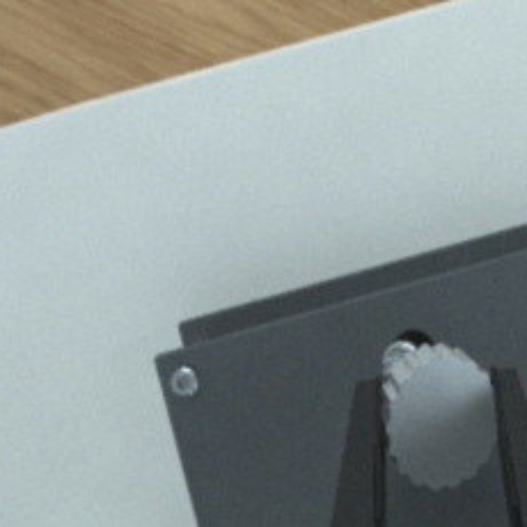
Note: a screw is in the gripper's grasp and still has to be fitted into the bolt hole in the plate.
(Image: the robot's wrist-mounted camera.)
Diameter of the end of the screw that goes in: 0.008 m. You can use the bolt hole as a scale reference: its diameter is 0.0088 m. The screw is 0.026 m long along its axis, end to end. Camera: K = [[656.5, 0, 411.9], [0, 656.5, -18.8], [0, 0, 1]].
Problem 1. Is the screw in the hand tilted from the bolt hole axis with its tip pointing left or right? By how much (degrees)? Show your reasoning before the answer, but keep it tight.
Tip at (401, 362)
20 mm back along its center line: (432, 404)
If it were straight, that would be at (400, 428)
The difference has a component of 32.5 px right
At about 5.99 px/mm, that's 32.5 / 5.99 = 5.4 mm
Its back end leans asin(5.4 / 20) = 16° that way, so its tip points left
Answer: left, 16 deg

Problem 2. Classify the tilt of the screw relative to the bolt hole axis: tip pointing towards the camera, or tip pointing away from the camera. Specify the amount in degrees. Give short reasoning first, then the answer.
Tip at (401, 362)
20 mm back along its center line: (432, 404)
If it were straight, that would be at (400, 428)
The difference has a component of 19.5 px towards the camera
At about 6.11 px/mm, that's 19.5 / 6.11 = 3.2 mm
Its back end leans asin(3.2 / 20) = 9° that way, so its tip points away from the camera
Answer: away, 9 deg

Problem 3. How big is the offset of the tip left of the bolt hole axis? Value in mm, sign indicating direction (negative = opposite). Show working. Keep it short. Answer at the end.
Tip at (401, 362), bolt hole at (412, 353)
Gap along the axis ≈ 7.2 mm
Pushed straight in, it lands at (401, 343)
Its miss has a component of 11.3 px left
Scale that way ≈ 4.82 px/mm
Offset = 11.3 / 4.82 = 2.3 mm
Answer: 2.3

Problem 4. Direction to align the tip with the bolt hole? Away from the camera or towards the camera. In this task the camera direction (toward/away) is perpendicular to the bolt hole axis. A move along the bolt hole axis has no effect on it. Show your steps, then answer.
Tip at (401, 362), bolt hole at (412, 353)
Gap along the axis ≈ 7.2 mm
Pushed straight in, it lands at (401, 343)
Its miss has a component of 9.9 px towards the camera
Scale that way ≈ 4.9 px/mm
Offset = 9.9 / 4.9 = 2.0 mm
Answer: away
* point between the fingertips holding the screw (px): (437, 388)
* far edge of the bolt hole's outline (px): (412, 374)
